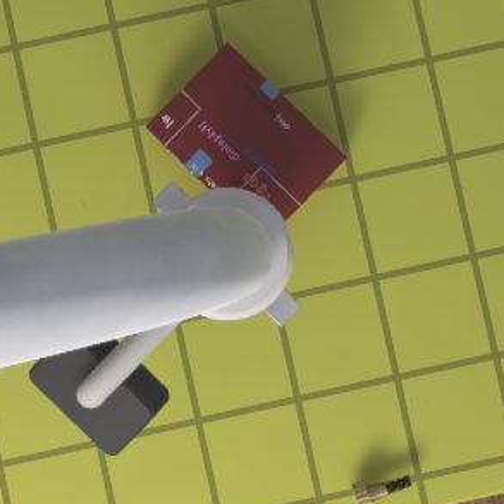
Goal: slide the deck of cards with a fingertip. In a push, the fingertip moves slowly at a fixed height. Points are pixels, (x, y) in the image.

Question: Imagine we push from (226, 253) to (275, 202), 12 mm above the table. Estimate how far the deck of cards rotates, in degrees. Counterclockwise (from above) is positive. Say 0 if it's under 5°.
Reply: 22
